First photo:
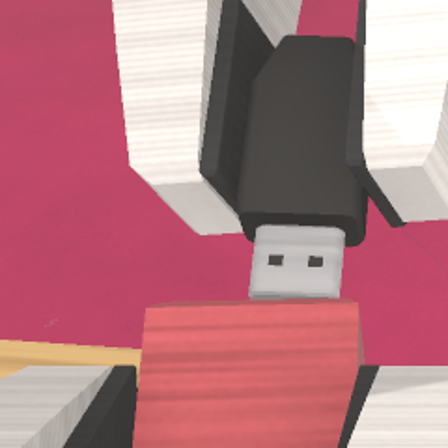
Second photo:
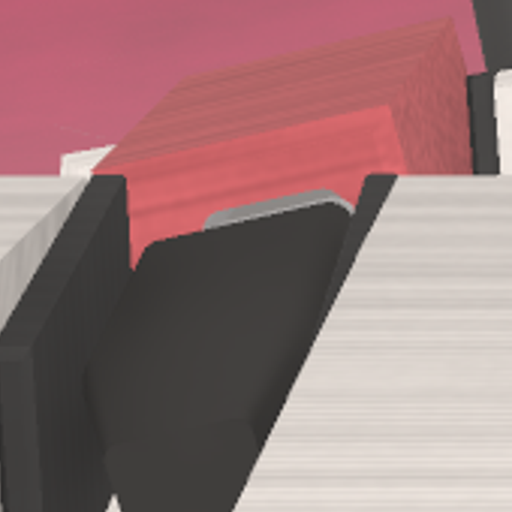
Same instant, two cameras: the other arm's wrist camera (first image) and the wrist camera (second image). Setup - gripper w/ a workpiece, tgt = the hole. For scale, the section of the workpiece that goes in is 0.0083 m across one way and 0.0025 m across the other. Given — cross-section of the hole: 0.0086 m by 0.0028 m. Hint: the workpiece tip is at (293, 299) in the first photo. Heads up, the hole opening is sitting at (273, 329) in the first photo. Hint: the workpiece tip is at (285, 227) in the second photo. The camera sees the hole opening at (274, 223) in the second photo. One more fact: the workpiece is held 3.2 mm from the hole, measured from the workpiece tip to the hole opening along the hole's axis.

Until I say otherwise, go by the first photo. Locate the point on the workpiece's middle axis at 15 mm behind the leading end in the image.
(308, 153)
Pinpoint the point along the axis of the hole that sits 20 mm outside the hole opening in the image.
(281, 142)
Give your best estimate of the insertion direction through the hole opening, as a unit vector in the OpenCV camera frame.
[0.05, 0.83, -0.55]
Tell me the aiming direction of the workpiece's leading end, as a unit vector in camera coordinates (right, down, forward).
[-0.02, 0.88, -0.47]
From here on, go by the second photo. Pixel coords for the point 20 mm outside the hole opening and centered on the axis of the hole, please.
(168, 366)
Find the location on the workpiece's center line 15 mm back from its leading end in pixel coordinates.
(235, 356)
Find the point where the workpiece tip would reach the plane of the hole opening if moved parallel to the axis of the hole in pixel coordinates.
(299, 207)
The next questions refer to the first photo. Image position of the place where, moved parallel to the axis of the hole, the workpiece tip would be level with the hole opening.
(292, 332)
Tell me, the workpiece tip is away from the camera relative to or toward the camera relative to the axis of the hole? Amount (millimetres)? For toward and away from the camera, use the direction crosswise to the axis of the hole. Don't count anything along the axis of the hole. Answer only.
0.4 mm away
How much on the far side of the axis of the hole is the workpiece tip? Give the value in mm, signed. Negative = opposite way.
0.4
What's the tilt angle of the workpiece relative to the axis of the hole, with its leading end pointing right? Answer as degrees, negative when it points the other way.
-3
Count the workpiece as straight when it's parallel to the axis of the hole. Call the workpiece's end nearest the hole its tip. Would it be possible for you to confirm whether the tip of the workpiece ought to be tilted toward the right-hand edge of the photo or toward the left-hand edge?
It ought to be tilted toward the right-hand edge.
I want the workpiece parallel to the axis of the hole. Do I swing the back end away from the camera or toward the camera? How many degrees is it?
6 degrees away
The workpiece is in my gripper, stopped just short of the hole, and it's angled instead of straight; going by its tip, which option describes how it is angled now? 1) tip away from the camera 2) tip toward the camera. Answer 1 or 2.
1
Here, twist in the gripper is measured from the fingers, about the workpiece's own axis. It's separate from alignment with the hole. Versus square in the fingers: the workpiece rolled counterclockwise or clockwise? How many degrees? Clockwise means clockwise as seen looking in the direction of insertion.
14 degrees counterclockwise
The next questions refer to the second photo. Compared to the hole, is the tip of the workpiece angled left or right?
Left.
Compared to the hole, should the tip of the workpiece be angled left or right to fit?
Right.
